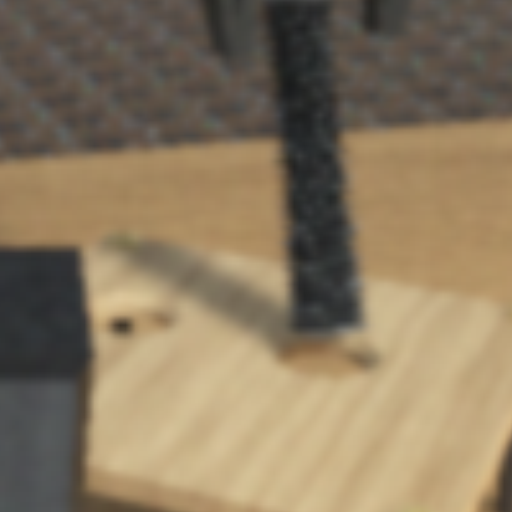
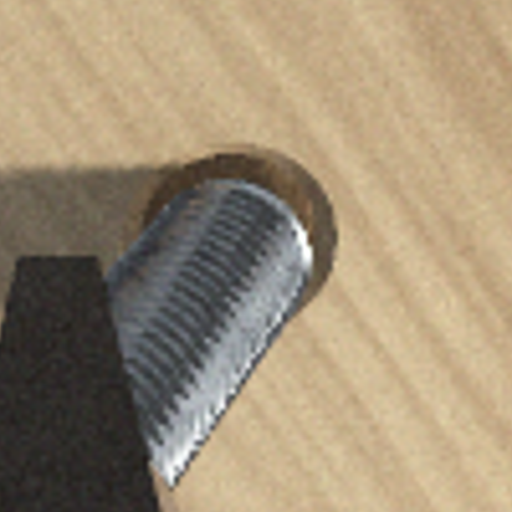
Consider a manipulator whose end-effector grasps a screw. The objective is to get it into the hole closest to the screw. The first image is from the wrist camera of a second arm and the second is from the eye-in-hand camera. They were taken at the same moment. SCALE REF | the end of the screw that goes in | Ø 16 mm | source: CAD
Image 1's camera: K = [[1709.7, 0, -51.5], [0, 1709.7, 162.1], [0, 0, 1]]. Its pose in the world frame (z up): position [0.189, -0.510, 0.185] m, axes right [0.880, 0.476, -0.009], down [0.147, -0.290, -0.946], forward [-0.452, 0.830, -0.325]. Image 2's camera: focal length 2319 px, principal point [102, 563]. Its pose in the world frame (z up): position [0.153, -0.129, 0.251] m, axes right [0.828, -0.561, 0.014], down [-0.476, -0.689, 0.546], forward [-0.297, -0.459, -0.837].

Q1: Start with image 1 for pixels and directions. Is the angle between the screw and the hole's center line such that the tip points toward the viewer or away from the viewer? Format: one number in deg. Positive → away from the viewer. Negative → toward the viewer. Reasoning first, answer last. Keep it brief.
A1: If it were straight, the screw would be seen about 66° from end-on
It's seen about 83° from end-on
Its tail end leans 83 - 66 = 17° away from the viewer, so its tip points toward the viewer
Answer: -17

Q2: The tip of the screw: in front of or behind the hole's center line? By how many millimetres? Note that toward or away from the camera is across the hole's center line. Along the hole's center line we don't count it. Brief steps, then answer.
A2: Image 1: tip at [329, 331], hole at [323, 352]
Image 2: tip at [234, 254], hole at [229, 243]
Let g be the gap along the axis, d the offset away from image 1's camera, and s the offset to the right in image 1
s ≈ 0.8 mm
In image 1 it looks 4.0 mm out along the axis: 0.91 g + 0.42 d = 4.0
In image 2 it looks 1.1 mm out along the axis: 0.43 g - 0.69 d - 0.58 s = 1.1
Solving: g = 4.2 mm, d = 0.4 mm
Answer: 0.4 mm behind

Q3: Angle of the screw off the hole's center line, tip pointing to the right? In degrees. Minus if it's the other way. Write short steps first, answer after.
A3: Tip at [329, 331]
50 mm back along its center line: [302, 68]
If it were straight, that would be at [347, 77]
The difference has a component of 46.1 px to the left
At about 5.56 px/mm, that's 46.1 / 5.56 = 8.3 mm
Its tail end leans asin(8.3 / 50) = 10° that way, so its tip points to the right
Answer: 10
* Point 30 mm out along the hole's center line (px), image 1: [333, 204]
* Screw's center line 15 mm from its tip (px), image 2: [189, 311]
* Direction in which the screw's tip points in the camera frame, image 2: [0.32, -0.46, 0.83]
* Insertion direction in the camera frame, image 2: [-0.01, -0.55, 0.84]
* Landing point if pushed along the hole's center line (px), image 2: [231, 235]
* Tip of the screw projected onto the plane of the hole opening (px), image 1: [328, 352]

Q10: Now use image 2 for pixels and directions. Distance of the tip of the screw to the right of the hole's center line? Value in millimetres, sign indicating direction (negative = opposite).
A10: 0.4

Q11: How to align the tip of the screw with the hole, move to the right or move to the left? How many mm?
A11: 0.4 mm left
